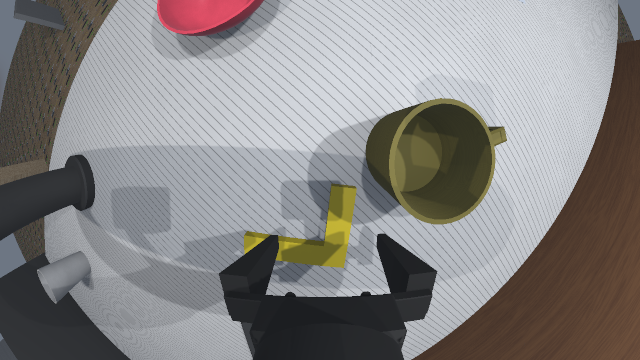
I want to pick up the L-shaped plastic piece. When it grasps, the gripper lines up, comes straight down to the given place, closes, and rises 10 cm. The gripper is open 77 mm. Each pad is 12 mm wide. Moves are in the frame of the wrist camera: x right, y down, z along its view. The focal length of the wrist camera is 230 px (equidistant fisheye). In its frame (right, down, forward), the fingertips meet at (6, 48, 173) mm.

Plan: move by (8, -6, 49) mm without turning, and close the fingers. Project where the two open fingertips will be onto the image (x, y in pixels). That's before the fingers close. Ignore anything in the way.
(295, 222) and (373, 221)

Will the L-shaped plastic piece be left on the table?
No
